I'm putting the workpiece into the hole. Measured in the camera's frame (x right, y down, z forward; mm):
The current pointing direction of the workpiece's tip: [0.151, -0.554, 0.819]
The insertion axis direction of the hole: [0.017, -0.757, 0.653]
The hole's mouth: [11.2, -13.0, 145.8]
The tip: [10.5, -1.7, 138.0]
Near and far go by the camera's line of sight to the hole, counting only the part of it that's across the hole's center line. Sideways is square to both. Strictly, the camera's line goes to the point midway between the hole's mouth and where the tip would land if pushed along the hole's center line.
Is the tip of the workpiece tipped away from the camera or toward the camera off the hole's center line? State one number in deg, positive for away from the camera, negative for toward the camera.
16

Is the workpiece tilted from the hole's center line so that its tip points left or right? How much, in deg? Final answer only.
right, 6°

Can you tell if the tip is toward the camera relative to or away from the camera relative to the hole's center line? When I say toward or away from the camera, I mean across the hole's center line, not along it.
away
